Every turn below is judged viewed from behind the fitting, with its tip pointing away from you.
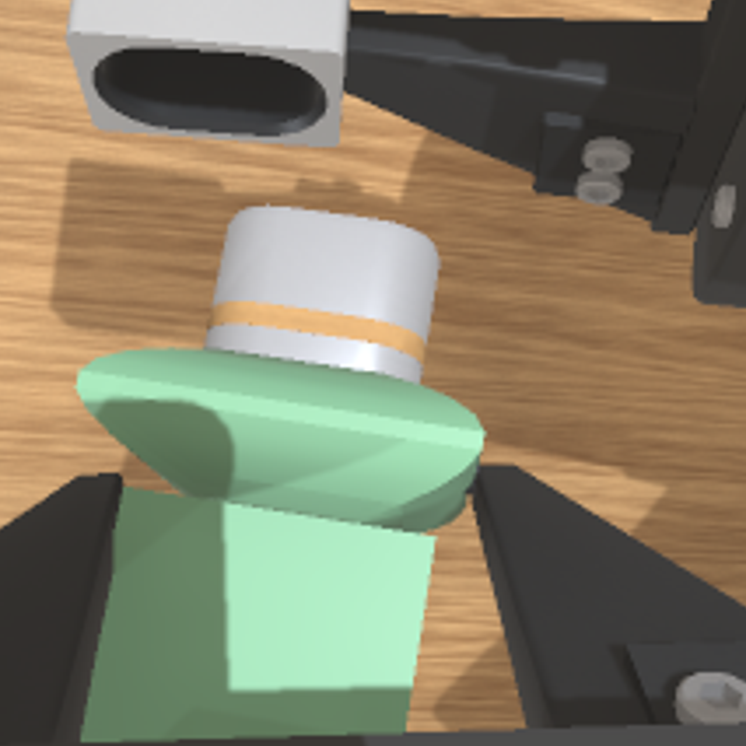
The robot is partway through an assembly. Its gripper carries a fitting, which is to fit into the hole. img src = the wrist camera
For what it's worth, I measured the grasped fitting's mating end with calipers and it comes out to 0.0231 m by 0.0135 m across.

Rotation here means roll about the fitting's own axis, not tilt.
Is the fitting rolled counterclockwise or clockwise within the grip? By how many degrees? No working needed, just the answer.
5 degrees counterclockwise
